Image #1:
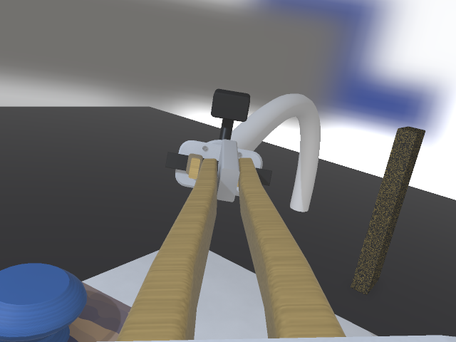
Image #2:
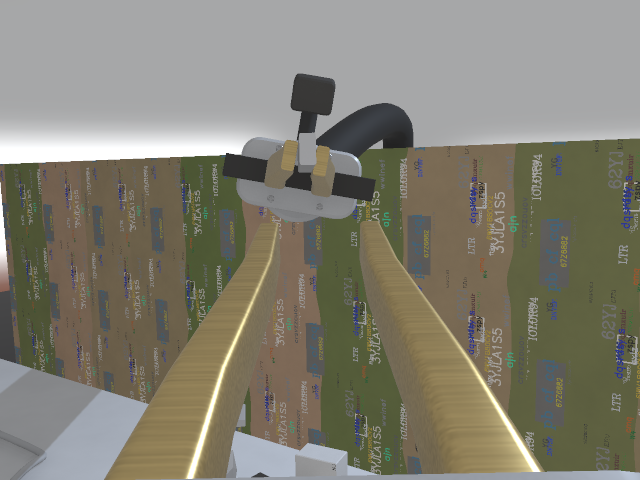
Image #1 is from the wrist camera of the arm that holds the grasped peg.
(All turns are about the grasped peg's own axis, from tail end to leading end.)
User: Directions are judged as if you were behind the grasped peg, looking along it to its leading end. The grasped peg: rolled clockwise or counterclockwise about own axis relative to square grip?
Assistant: Clockwise
